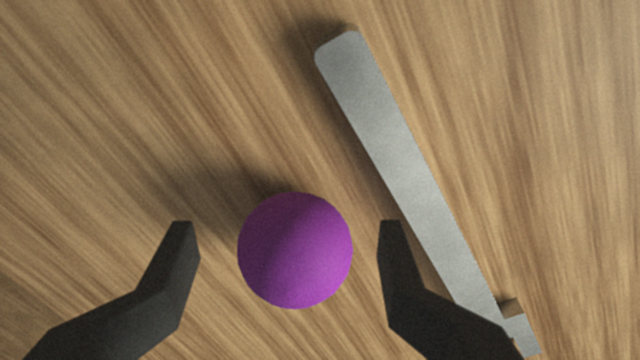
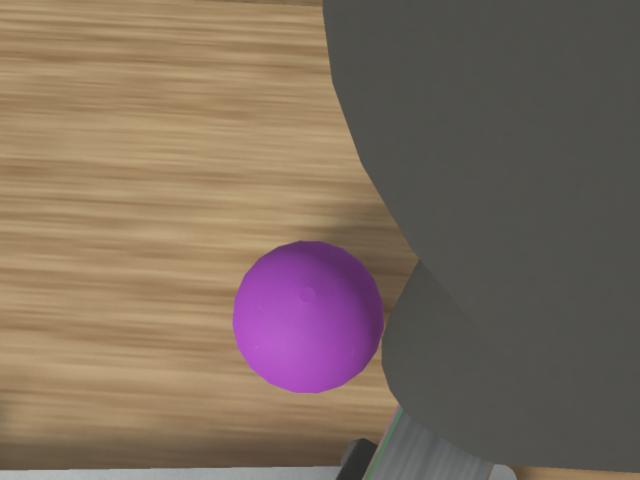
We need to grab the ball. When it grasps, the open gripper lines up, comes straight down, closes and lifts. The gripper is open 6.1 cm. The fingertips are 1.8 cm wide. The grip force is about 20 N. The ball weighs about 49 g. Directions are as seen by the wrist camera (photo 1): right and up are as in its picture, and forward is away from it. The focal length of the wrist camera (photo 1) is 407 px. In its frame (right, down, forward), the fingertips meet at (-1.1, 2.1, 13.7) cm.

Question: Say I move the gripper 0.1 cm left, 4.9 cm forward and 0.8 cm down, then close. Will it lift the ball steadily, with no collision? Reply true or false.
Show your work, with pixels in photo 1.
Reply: Open fingertips: (227, 242) and (360, 242)
Their height above the table: 2.9 cm
Way in: clear.
The fingers overlap it by 2.5 cm from their tips.
Width at the pads: 5.3 cm
Once gripped, the pads press on it about 10° from head-on.
Weight: about 49 g
Center of mass: (295, 248), 0.6 cm horizontally from the middle of where it's gripped
The pads can hold that.
Answer: true
